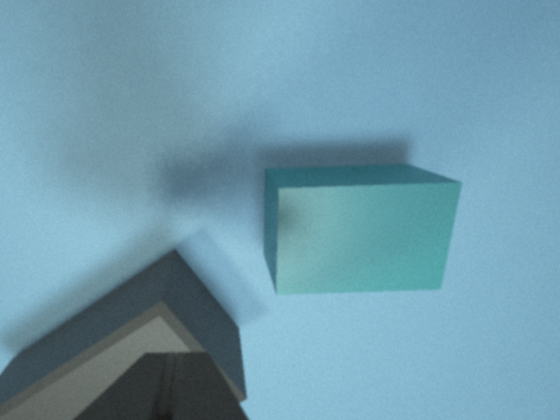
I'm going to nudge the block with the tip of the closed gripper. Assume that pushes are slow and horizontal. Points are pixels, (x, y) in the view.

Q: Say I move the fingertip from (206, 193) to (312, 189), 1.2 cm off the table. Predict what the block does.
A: It slides, and turns clockwise by about 10° (seen from above).
